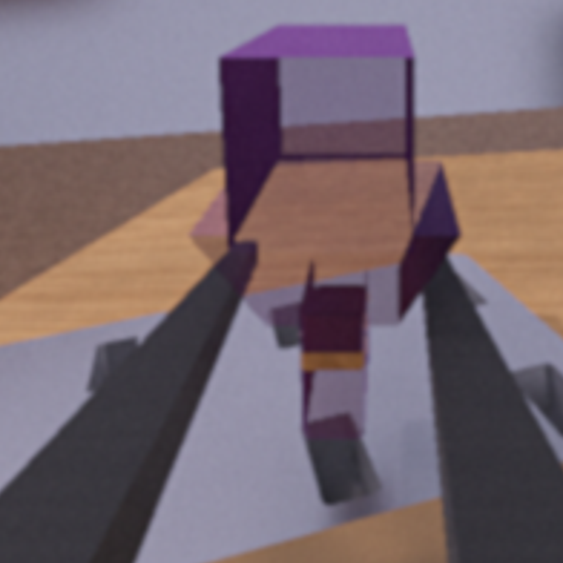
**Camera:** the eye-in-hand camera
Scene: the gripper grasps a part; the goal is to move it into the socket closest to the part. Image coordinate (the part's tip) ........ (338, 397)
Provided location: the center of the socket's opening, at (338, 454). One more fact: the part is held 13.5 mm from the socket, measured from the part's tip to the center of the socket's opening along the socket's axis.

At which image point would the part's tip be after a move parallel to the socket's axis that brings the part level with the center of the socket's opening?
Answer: (346, 459)
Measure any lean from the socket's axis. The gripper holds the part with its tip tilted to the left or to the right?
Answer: The tip is tilted to the left.
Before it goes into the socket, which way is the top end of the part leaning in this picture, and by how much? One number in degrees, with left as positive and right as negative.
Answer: -6°
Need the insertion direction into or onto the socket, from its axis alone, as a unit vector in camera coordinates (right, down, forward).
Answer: [0.11, 0.97, 0.21]
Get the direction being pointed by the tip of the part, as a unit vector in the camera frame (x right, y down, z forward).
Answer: [0.00, 0.97, 0.23]
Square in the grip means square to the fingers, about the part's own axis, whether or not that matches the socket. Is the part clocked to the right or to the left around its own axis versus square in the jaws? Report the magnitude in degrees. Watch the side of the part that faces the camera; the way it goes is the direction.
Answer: 0 degrees
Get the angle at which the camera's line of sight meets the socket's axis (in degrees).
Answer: 56 degrees
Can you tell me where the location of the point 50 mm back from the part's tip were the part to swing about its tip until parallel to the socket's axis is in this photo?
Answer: (303, 143)
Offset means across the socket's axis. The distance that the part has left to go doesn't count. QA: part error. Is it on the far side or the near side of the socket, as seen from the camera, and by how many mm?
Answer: Near side, 2 mm
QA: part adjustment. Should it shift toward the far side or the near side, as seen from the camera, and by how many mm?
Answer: Far side, 2 mm
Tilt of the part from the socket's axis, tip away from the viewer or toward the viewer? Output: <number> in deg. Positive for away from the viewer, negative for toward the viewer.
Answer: 2
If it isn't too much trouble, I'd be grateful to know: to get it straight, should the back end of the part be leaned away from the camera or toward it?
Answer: Away
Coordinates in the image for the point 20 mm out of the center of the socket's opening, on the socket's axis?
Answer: (325, 362)
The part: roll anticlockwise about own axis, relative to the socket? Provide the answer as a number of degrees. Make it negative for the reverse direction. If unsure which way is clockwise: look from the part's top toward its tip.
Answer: -15
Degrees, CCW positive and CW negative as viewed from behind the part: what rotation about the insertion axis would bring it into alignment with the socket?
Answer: 15°
